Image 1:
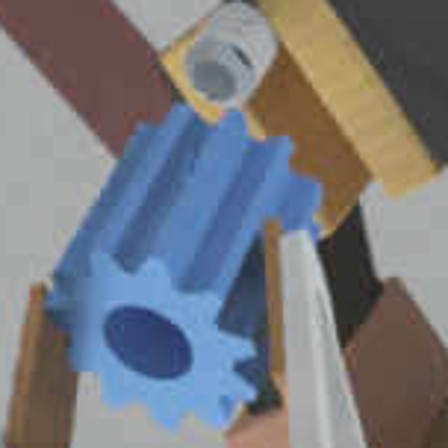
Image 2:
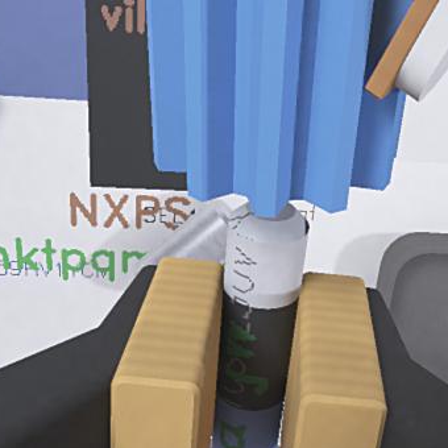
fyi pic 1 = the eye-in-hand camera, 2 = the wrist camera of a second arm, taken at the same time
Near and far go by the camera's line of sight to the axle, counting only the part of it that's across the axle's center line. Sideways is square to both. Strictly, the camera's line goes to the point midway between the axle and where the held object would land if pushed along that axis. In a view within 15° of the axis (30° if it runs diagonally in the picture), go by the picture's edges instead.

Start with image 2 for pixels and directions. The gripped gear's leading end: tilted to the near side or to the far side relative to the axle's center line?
far side
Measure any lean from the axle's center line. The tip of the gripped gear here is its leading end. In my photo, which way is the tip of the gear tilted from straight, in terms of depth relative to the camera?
Away from the camera
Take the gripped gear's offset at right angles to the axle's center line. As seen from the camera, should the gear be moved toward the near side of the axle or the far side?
far
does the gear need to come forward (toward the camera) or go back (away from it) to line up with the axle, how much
back, 8.0 mm
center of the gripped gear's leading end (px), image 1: [225, 187]
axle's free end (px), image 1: [214, 81]
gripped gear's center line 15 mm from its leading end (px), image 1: [176, 284]
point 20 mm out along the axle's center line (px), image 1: [148, 183]
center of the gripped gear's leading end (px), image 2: [275, 151]
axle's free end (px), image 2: [270, 208]
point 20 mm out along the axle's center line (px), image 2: [290, 28]
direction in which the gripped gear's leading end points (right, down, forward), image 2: [-0.07, 0.75, 0.66]
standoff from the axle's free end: 10.7 mm
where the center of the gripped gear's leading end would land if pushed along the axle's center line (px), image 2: [265, 245]
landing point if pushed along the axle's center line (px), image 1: [256, 132]
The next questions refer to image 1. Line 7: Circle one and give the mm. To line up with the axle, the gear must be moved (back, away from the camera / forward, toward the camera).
Forward, toward the camera, 3.2 mm
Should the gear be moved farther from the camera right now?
No
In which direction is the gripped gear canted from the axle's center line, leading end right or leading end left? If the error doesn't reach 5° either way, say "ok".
ok
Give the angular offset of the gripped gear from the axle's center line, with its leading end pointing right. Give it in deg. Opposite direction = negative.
-2
